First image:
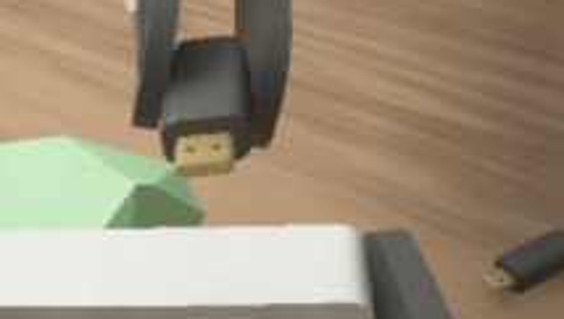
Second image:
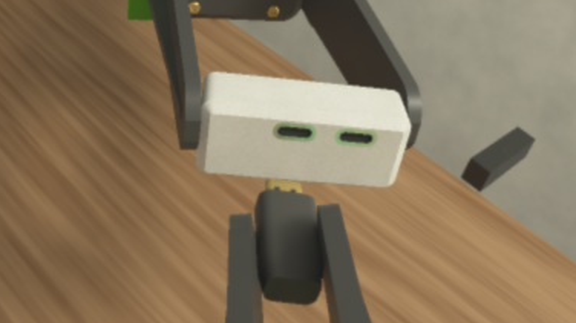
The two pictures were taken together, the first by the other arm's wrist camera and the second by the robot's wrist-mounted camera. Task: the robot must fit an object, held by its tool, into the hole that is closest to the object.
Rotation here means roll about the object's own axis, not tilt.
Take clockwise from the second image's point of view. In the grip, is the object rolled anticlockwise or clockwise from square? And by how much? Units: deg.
18° clockwise
